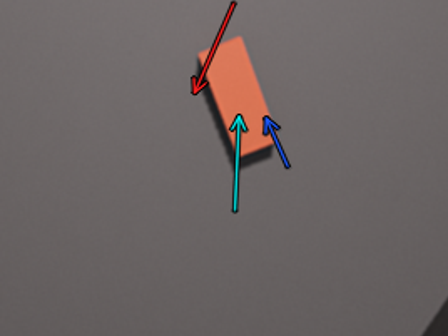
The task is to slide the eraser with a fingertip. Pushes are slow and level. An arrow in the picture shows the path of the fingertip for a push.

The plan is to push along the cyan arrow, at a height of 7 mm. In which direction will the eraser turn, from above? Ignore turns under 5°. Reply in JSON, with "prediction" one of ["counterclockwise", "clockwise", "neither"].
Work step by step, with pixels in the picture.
The push goes from (234, 210) to (239, 116).
In the picture, it goes mostly up.
The center of mass is at (238, 97).
The push's line passes through the center of mass.
Pushing up, through the center of mass, slides it with almost no turn.
Answer: {"prediction": "neither"}
